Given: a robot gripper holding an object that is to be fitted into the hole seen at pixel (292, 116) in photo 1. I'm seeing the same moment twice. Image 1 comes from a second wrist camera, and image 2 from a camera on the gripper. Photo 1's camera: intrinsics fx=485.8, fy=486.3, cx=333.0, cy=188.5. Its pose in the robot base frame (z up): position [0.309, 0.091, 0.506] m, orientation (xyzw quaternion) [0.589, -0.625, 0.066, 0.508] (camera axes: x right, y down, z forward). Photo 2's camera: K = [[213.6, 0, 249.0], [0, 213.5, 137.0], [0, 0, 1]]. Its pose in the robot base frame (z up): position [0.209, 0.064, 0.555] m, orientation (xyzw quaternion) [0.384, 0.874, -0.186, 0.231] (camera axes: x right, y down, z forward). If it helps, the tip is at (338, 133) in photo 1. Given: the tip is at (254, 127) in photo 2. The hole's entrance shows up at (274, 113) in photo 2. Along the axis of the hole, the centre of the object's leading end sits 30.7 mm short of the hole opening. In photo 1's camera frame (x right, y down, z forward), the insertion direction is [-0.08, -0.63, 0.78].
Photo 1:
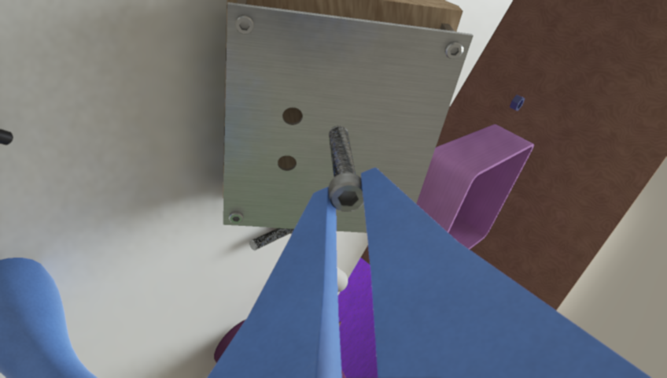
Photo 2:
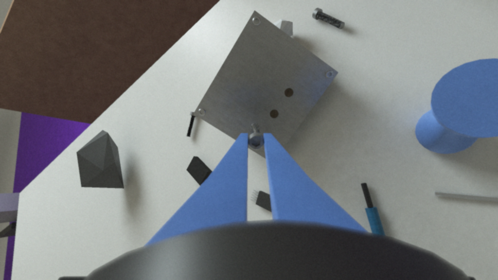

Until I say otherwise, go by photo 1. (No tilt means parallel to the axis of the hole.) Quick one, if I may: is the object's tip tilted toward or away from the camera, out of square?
Away
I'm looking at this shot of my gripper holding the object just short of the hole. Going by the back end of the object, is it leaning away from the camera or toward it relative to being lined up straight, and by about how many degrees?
Toward the camera, 2.9°
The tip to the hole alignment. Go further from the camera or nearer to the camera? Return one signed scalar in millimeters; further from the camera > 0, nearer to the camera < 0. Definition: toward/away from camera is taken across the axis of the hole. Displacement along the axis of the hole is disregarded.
10
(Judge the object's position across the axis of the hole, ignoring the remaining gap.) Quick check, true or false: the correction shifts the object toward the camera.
False
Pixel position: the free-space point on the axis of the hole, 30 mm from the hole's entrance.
(294, 164)
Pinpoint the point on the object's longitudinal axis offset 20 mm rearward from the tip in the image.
(343, 170)
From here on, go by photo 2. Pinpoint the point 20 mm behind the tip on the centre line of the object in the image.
(255, 135)
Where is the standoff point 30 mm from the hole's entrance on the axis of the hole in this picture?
(279, 120)
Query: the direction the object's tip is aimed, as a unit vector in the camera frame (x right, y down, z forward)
[0.00, -0.32, 0.95]
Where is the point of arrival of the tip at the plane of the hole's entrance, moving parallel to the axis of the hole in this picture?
(253, 119)
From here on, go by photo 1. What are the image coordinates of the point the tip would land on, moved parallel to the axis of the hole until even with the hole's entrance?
(330, 86)
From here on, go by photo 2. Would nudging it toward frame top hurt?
No
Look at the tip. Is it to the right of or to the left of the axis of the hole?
Left
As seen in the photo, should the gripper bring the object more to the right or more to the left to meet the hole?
It should bring it more to the right.
